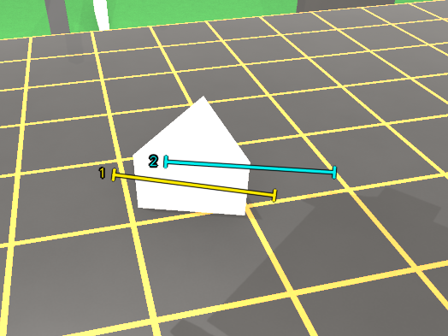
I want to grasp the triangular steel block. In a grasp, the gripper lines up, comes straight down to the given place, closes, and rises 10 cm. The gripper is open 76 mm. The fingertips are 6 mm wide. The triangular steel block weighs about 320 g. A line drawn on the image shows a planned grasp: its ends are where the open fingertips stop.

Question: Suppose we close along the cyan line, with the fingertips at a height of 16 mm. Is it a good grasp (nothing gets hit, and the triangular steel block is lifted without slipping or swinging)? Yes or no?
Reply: No
